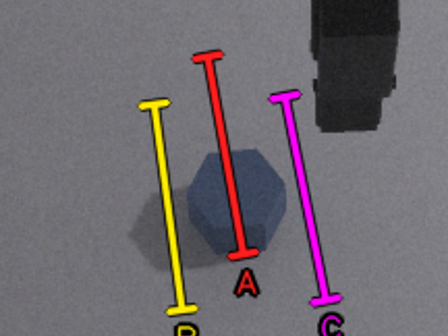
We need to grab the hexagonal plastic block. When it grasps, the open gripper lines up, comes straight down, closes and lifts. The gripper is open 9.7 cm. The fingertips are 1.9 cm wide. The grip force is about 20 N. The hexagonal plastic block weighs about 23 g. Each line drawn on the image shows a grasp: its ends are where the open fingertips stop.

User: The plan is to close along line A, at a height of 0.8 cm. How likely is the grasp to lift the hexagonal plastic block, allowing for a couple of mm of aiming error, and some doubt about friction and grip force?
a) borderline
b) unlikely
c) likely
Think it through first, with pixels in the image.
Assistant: Open fingertips: [207, 56] and [243, 254]
Way in: clear.
The fingers overlap it by 1.5 cm from their tips.
Width at the pads: 3.4 cm
Once gripped, the pads press on it head-on.
Weight: about 23 g
Center of mass: [236, 201], 0.1 cm horizontally from the middle of where it's gripped
The pads can hold that.
Answer: c
